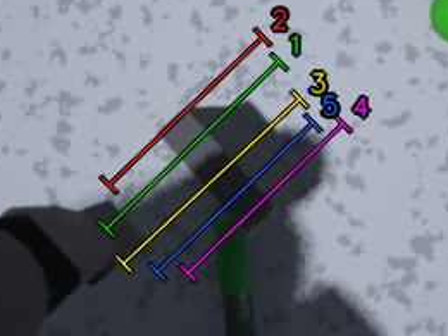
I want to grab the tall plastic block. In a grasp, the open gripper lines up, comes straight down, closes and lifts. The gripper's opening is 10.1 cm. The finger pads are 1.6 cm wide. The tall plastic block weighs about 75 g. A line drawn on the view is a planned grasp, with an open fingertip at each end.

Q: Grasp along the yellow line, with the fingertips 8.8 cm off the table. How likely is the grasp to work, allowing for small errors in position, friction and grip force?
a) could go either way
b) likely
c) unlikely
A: c
